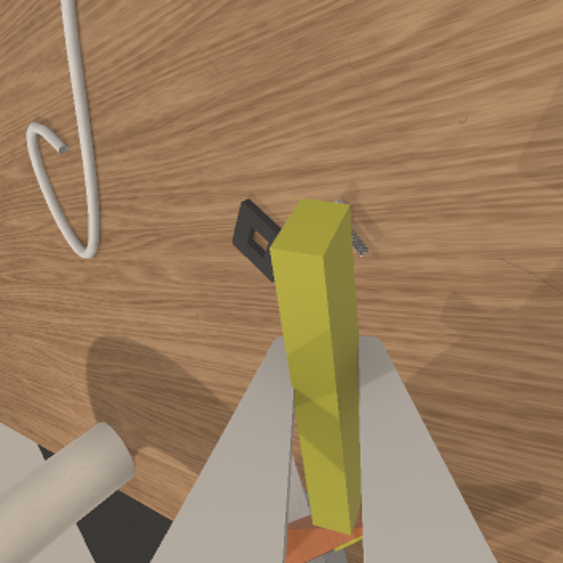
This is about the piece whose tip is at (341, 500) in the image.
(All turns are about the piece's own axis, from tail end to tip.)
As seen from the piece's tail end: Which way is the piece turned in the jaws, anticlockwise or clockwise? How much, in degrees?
18° clockwise

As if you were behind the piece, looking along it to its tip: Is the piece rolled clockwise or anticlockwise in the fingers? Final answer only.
clockwise

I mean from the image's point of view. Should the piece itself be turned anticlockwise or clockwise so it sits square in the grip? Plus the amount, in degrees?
18° anticlockwise
